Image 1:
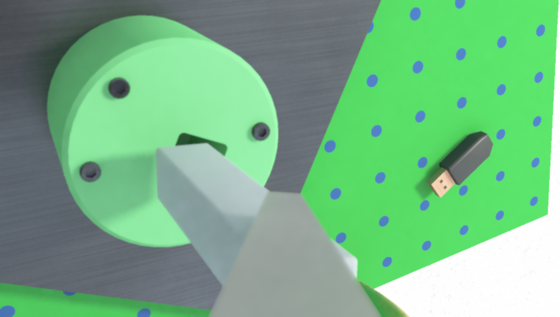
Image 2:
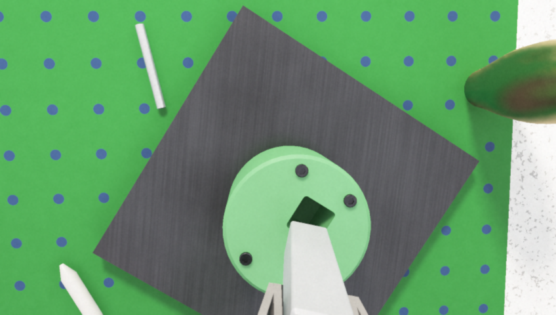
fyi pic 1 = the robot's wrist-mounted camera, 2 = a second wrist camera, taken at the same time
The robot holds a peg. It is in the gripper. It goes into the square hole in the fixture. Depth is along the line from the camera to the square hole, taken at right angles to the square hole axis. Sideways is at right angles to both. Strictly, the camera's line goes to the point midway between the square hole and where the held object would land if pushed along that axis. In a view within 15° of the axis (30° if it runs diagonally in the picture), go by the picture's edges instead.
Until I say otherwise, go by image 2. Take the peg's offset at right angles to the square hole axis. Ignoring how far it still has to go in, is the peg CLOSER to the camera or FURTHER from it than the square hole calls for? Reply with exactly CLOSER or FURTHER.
FURTHER
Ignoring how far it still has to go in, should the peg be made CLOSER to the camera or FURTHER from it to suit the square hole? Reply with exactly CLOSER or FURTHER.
CLOSER
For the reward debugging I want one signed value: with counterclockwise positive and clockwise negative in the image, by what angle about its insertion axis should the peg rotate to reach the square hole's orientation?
-21°
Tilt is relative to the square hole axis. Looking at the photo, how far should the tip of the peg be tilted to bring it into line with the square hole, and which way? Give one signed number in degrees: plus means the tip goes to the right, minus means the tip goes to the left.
-4°
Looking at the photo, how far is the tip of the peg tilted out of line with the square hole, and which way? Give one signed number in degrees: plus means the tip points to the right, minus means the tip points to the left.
4°
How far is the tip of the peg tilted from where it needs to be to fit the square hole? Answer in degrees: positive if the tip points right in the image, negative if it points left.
+4°
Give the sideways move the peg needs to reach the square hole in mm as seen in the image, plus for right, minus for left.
+6.7 mm
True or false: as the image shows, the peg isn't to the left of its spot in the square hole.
False
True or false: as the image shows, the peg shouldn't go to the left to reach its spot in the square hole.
True
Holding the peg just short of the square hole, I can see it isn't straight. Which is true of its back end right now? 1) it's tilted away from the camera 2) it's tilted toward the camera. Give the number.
2
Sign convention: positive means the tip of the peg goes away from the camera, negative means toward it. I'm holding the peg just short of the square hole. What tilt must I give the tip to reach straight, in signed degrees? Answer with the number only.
-3
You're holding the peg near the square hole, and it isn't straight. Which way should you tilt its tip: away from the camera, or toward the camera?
toward
